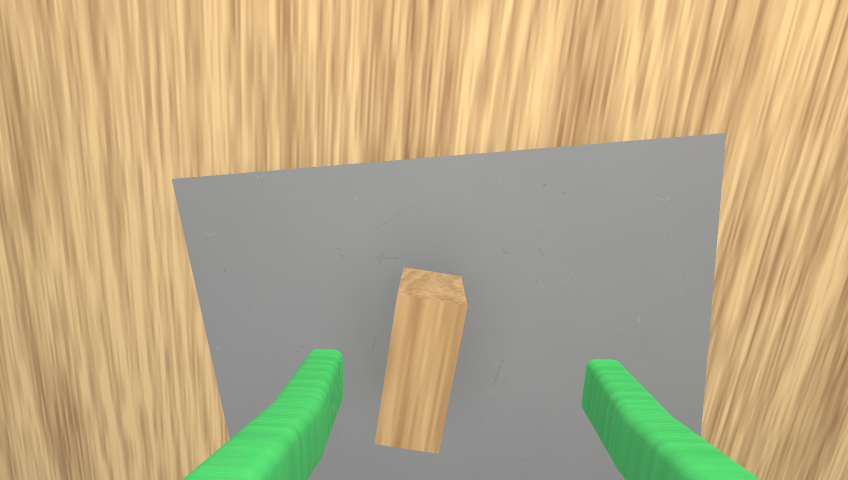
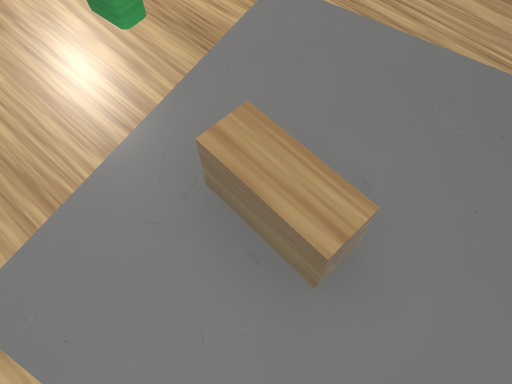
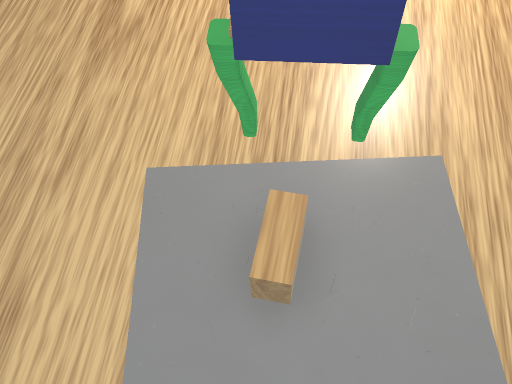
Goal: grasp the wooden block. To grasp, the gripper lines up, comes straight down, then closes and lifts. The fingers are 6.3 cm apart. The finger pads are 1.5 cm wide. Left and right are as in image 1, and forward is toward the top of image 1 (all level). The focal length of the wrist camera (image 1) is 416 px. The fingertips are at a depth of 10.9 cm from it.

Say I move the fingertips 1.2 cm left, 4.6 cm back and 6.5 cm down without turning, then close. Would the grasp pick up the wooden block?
No
